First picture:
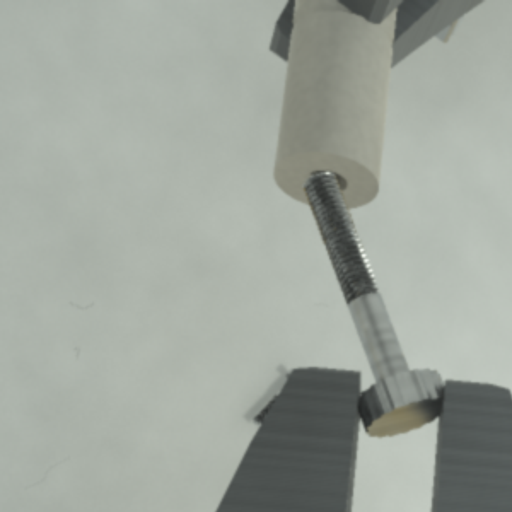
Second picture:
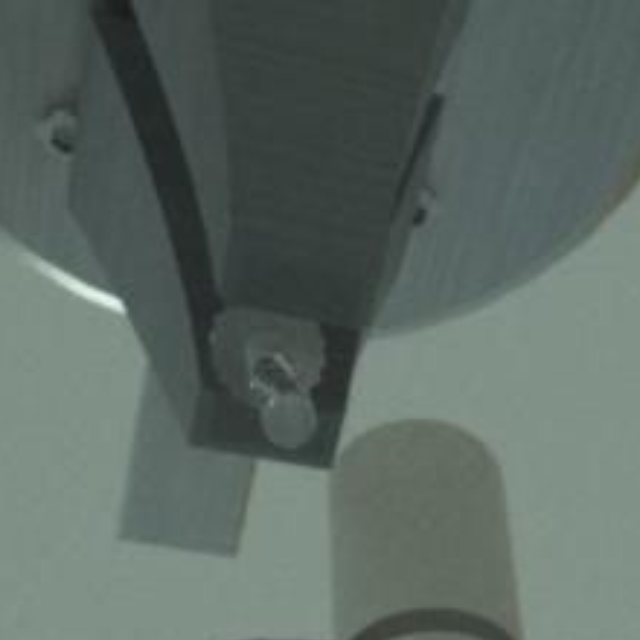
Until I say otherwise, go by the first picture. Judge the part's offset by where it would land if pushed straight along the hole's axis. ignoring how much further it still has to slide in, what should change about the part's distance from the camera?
make it farther
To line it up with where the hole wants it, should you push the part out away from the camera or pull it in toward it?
Push out
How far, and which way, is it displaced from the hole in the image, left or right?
0.6 mm left
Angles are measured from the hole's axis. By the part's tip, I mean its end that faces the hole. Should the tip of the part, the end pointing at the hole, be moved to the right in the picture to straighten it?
Yes
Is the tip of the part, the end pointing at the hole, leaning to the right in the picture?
No
